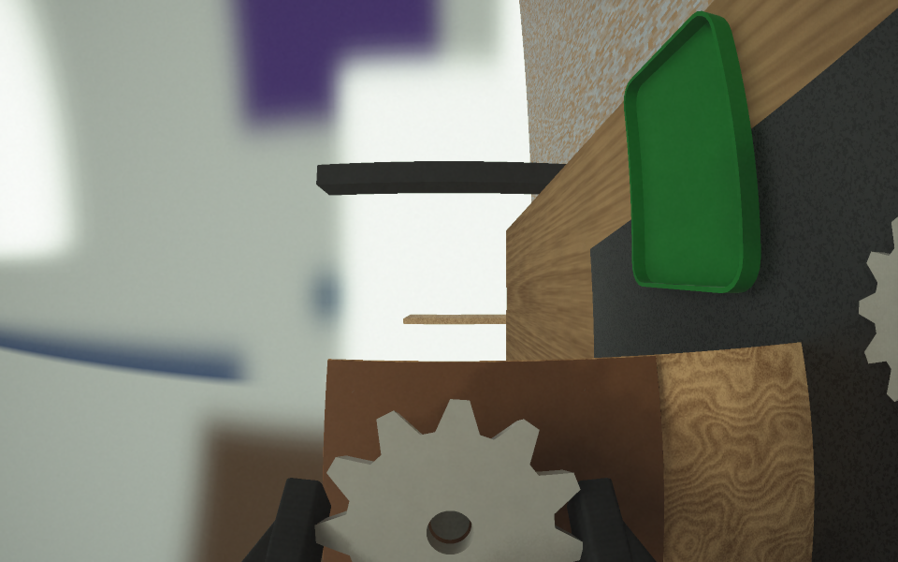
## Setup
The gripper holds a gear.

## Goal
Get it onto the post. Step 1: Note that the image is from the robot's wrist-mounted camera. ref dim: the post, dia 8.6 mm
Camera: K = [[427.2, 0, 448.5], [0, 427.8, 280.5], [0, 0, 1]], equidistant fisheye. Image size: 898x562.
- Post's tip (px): (450, 522)
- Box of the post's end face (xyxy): [430, 504, 469, 539]
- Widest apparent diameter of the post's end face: 39 px
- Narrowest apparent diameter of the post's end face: 36 px
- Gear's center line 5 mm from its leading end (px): (450, 528)
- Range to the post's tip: 10.0 cm

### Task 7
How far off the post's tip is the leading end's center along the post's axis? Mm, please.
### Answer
Can't tell exactly from nearly end-on: probably 0 to 6 mm. A side view would help.
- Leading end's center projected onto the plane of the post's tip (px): (450, 522)

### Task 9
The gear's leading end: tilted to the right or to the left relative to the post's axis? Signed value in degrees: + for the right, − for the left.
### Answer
0
